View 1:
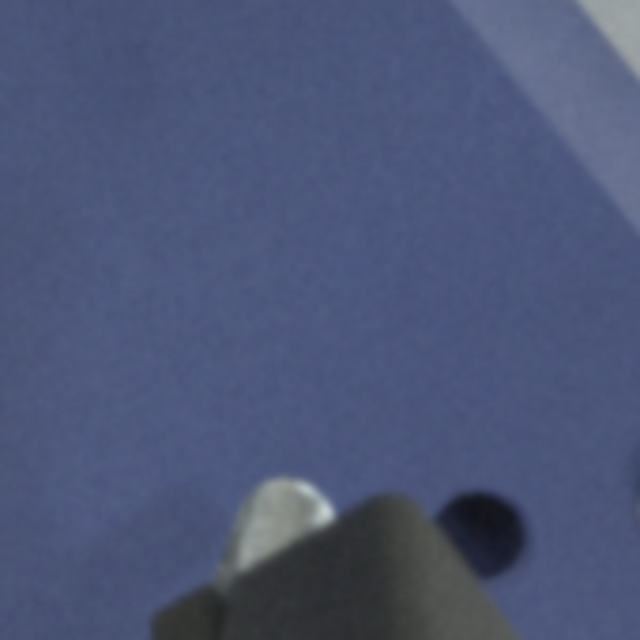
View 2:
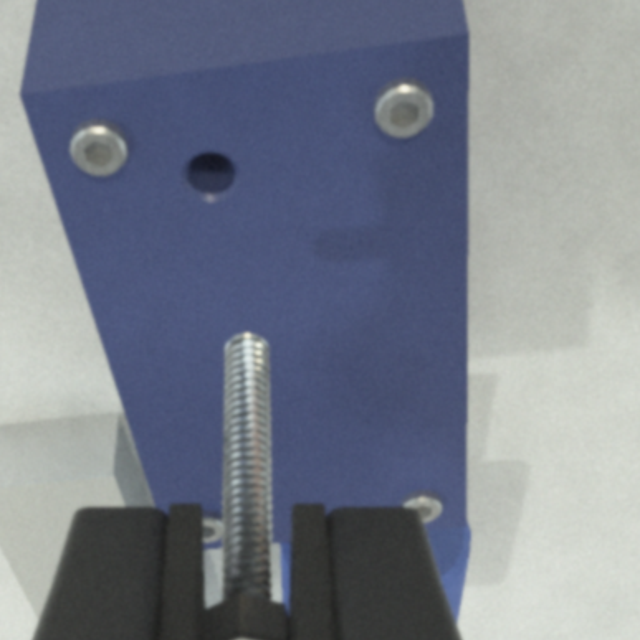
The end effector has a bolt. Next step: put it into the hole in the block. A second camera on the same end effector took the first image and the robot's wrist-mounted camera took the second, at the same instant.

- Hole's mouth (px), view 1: x=477, y=539
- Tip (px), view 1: x=287, y=521
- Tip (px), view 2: x=247, y=347
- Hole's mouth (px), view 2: x=210, y=176
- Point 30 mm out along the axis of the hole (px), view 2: x=204, y=426
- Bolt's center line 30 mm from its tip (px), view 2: x=247, y=630
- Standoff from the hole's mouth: 12.8 mm
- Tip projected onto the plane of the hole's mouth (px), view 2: x=247, y=252
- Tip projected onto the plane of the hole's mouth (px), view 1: x=321, y=424
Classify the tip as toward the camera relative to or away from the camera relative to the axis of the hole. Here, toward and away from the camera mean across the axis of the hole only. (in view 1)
Toward
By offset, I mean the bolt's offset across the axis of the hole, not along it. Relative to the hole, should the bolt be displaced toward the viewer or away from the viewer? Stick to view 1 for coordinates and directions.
Away from the viewer
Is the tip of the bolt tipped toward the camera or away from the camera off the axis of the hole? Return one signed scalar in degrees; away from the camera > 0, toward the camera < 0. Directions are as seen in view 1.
0
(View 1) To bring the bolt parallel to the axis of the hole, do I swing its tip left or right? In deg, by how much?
0°
